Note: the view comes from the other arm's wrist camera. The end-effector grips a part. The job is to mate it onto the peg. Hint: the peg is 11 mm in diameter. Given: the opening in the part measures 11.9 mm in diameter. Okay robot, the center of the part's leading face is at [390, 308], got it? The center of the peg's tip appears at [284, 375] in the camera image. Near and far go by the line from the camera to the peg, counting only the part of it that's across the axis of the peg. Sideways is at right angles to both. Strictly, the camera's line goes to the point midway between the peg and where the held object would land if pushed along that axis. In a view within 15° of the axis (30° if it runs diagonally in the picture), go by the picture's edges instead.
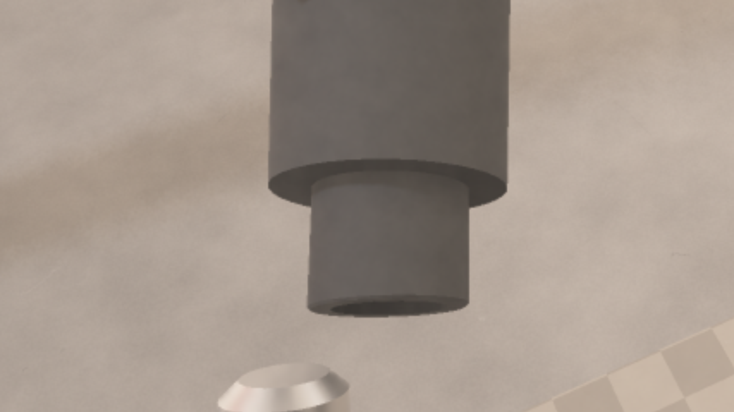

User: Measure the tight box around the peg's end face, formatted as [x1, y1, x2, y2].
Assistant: [238, 363, 329, 388]
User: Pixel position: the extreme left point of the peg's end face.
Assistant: [238, 380]
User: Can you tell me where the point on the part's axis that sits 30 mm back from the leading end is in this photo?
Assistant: [395, 48]
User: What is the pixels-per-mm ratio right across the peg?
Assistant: 12.1
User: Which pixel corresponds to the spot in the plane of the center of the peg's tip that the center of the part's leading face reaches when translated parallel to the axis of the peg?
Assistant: [391, 334]
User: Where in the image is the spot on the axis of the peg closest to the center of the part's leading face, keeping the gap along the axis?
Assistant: [283, 344]
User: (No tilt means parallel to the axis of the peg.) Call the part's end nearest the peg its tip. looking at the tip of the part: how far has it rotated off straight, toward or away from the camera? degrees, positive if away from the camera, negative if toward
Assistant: -20°
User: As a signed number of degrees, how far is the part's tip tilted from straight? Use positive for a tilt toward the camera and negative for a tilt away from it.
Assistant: +20°
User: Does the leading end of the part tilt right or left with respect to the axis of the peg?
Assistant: left
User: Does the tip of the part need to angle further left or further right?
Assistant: Further right
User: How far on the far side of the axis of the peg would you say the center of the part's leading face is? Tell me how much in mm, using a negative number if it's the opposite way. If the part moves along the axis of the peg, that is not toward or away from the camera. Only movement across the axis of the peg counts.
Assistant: 11.3
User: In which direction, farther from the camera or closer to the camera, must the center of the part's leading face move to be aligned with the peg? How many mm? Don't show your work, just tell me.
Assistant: closer, 11.3 mm
